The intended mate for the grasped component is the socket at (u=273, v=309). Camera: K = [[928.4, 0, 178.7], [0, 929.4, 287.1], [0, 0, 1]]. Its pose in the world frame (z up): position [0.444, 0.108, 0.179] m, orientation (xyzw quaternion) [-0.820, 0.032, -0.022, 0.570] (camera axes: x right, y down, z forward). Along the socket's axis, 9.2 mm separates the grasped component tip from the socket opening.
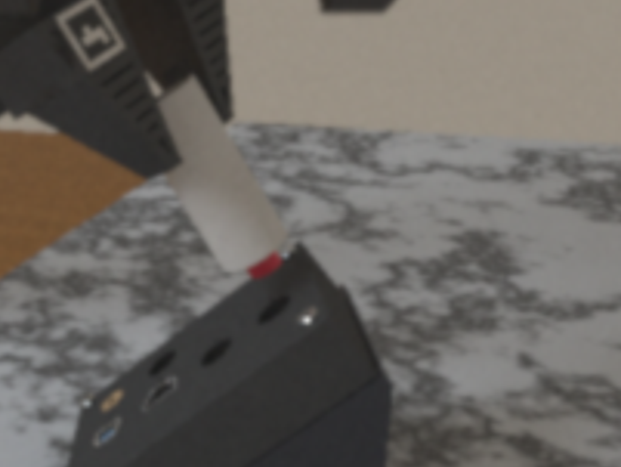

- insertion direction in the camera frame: [0.63, 0.73, 0.26]
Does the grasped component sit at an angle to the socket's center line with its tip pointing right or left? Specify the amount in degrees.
left, 8°
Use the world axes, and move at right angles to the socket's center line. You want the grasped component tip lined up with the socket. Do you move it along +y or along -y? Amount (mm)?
Unclear from this view: probably between 17.0 mm -y and 5.0 mm -y. A closer look or another angle would help.
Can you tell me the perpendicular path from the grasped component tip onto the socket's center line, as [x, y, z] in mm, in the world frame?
[-4.6, -7.7, -3.2]
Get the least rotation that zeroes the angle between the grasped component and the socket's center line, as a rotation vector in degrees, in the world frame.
[1, -8, 1]
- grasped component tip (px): [266, 269]
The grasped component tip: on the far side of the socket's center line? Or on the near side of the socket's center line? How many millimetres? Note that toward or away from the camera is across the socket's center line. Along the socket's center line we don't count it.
Can't tell exactly from this view: probably between 3.0 mm to the far side and 15.0 mm to the far side. I'd look again from closer, or from another side.
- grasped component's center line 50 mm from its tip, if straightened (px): [163, 145]
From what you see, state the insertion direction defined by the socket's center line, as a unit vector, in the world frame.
[0.63, -0.05, -0.77]
